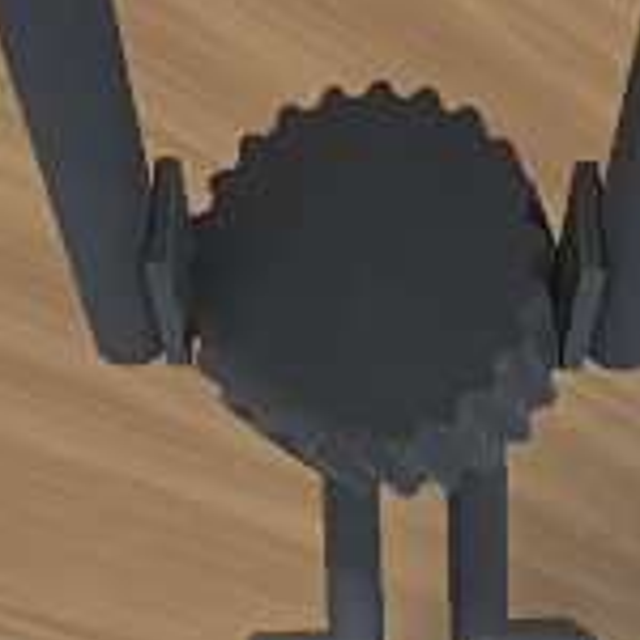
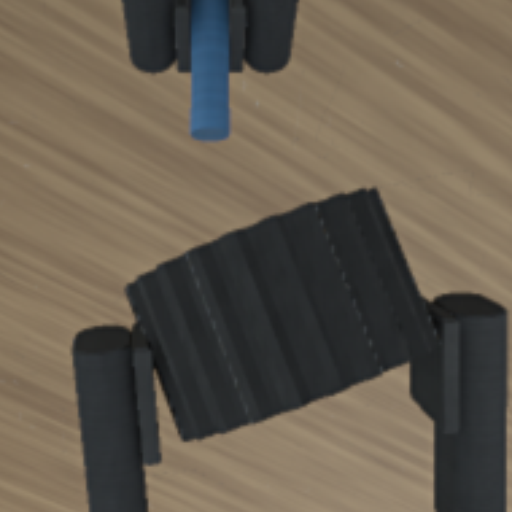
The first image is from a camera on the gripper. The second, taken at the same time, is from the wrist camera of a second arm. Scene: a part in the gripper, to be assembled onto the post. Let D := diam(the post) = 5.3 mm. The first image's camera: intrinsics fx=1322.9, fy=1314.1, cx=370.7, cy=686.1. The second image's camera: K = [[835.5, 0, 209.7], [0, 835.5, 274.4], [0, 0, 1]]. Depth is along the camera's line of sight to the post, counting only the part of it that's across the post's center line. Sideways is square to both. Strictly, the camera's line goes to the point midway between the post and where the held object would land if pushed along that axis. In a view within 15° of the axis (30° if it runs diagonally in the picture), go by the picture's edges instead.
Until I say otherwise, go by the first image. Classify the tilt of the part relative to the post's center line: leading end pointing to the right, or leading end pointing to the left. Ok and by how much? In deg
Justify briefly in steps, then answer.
Leading end at (409, 335)
10 mm back along its center line: (383, 303)
If it were straight, that would be at (423, 309)
The difference has a component of 37.3 px to the left
At about 10.61 px/mm, that's 37.3 / 10.61 = 3.5 mm
Its rear end leans asin(3.5 / 10) = 20° that way, so its leading end points to the right
Final answer: right, 20°

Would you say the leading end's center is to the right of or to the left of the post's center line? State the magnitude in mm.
left, 1.6 mm

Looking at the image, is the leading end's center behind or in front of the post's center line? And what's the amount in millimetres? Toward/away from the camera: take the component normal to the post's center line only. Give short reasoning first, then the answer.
The first image: leading end at (409, 335), post at (432, 324)
The second image: leading end at (250, 241), post at (210, 134)
Let g be the gap along the axis, d the offset away from the first image's camera, and s the offset to the right in the first image
s ≈ -1.6 mm
In the first image it looks -2.2 mm out along the axis: 0.28 g + 0.96 d + 0.02 s = -2.2
In the second image it looks 13.2 mm out along the axis: 0.94 g + 0.29 d - 0.19 s = 13.2
Solving: g = 15.8 mm, d = -6.9 mm
Final answer: in front, 6.9 mm
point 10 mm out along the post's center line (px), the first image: (446, 301)
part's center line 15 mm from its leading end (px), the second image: (294, 354)
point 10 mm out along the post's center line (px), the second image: (210, 206)
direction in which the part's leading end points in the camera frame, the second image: [-0.36, -0.93, 0.09]
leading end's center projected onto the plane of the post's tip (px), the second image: (249, 121)
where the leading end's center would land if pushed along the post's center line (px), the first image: (391, 368)

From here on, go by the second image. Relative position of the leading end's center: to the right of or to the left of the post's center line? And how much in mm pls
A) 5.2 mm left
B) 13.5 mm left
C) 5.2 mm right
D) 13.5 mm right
C

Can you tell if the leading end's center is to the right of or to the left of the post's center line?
right

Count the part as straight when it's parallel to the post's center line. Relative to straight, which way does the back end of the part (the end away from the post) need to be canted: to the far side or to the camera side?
Camera side

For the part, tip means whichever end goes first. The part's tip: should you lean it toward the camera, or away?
away
